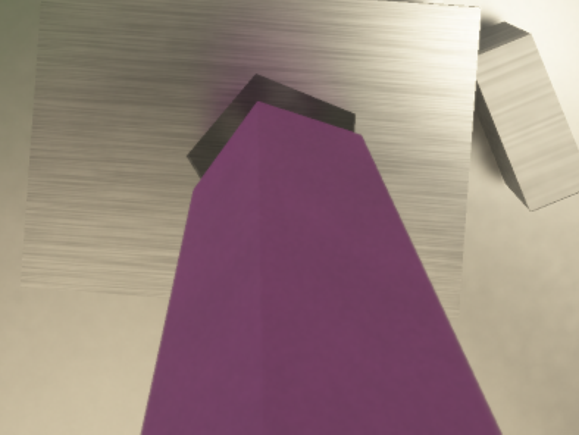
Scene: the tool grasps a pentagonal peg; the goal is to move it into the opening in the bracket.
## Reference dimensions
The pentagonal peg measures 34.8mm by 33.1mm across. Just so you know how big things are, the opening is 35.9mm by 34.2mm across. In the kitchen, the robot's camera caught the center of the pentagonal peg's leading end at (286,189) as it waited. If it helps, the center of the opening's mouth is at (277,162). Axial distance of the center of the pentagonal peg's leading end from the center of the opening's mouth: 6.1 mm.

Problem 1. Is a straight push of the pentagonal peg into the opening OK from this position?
No. Roll the pentagonal peg 4° clockwise, as seen from its back end. Shift the pentagonal peg 1.1 mm to the left and 3.1 mm toward the viewer. Then push it straight in.
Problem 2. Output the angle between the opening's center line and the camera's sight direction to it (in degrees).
21°
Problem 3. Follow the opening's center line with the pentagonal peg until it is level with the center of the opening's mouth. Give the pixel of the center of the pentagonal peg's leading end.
(284,177)
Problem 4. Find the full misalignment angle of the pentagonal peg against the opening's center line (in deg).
0°
